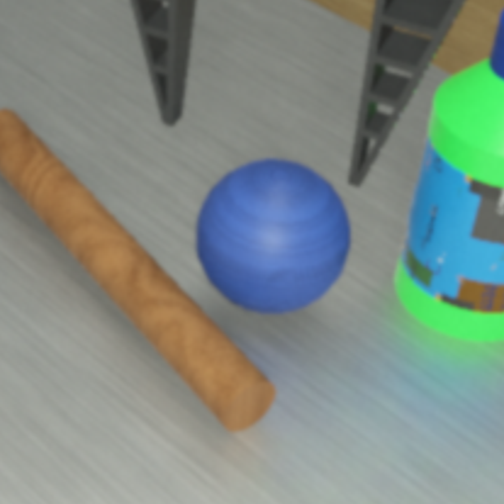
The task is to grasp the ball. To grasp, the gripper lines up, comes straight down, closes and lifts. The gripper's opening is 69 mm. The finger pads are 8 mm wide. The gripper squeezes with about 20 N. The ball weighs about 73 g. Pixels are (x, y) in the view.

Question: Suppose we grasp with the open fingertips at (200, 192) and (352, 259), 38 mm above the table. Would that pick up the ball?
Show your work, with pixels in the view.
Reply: Way in: clear.
The fingers overlap it by 24 mm from their tips.
Width at the pads: 59 mm
Once gripped, the pads press on it about 10° from head-on.
Weight: about 73 g
Center of mass: (272, 236), 1 mm horizontally from the middle of where it's gripped
The pads can hold that.
Answer: Yes
